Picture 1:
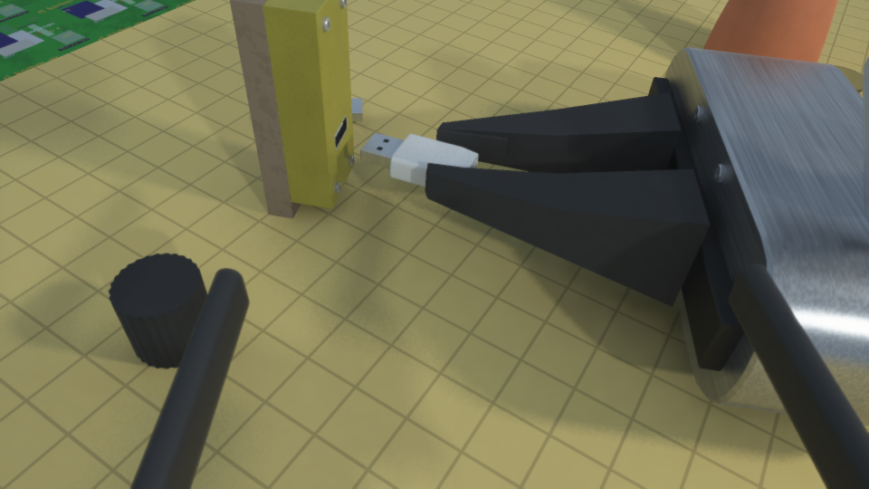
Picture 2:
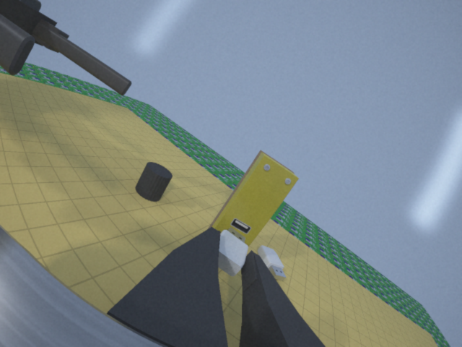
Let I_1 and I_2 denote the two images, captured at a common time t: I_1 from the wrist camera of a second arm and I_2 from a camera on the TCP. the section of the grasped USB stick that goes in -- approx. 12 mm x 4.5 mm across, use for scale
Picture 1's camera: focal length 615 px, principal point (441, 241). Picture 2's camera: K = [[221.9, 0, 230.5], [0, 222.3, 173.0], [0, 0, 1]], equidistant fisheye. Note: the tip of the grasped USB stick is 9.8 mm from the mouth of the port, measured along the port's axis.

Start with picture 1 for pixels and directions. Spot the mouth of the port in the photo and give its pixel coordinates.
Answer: (341, 132)

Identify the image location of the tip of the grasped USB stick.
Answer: (367, 146)

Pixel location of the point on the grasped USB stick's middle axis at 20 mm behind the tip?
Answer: (422, 160)

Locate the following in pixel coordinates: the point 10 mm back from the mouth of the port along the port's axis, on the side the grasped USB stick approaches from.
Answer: (369, 136)

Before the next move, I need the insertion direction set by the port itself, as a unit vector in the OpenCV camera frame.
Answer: [-0.98, -0.17, 0.09]

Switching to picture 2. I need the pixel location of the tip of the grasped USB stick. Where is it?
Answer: (236, 234)

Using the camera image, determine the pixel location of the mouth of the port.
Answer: (240, 226)

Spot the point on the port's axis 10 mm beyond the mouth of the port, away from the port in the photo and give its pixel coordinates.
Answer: (241, 233)

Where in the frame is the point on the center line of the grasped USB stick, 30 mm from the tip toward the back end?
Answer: (227, 256)

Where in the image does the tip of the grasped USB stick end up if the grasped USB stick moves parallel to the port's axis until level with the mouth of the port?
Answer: (236, 227)

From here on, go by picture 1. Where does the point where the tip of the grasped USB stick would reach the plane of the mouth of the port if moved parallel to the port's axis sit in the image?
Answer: (339, 141)

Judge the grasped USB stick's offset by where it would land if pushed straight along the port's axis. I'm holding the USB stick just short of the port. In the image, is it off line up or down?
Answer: down

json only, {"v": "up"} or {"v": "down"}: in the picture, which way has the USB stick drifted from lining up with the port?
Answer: {"v": "down"}

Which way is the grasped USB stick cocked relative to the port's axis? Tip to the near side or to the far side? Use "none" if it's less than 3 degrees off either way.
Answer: far side

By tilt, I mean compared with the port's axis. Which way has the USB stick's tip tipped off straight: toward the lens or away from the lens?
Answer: Away from the lens, by 7.9°.

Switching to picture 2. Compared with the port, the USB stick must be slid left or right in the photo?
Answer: Right

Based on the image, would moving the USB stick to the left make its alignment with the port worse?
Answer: Yes
